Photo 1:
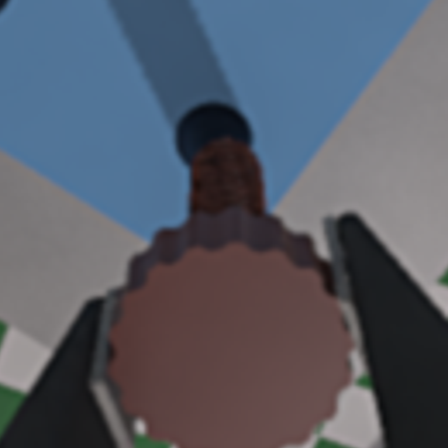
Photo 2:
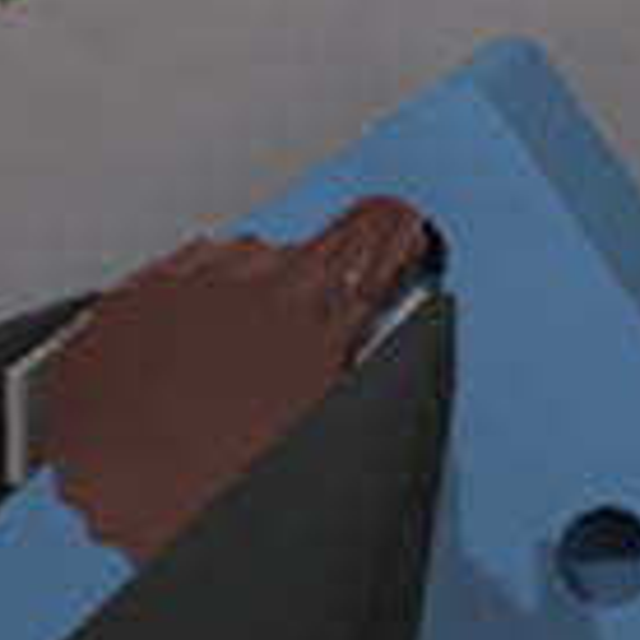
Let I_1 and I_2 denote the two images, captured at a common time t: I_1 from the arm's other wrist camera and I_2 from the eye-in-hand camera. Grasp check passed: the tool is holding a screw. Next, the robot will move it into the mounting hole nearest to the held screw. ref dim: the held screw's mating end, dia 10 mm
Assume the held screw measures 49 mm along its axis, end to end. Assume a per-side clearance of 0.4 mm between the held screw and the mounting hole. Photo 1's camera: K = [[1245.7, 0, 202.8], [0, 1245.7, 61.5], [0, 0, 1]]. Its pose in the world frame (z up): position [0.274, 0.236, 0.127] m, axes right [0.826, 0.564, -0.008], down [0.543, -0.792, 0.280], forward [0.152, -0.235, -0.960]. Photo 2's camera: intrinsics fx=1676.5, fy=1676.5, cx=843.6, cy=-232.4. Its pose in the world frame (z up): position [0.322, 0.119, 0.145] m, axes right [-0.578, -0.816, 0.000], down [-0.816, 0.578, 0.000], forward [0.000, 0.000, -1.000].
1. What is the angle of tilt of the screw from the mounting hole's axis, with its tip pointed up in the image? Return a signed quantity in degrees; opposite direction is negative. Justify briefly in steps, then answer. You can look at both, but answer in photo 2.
Tip at [380, 239]
30 mm back along its center line: [283, 337]
If it were straight, that would be at [284, 337]
The difference has a component of 0.1 px down in the image
At about 11.64 px/mm, that's 0.1 / 11.64 = 0.0 mm
Its rear end leans asin(0.0 / 30) = 0° that way
So: 0

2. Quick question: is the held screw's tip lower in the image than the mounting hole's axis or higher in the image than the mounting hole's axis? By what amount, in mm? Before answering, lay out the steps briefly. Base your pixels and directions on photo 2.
Tip at [380, 239], mounting hole at [397, 259]
Gap along the axis ≈ 4.5 mm
Pushed straight in, it lands at [392, 227]
Its miss has a component of 32.4 px up in the image
Scale that way ≈ 9.39 px/mm
Offset = 32.4 / 9.39 = 3.5 mm
So: Higher, 3.5 mm
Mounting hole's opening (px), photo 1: [213, 139]
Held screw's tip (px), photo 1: [226, 172]
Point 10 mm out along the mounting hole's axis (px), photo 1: [213, 165]
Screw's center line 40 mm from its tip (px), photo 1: [230, 313]
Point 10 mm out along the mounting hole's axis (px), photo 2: [370, 288]
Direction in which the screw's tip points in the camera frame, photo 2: [0.00, 0.00, 1.00]
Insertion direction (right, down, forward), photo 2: [0.00, 0.00, 1.00]
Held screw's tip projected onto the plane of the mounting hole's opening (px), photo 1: [226, 160]
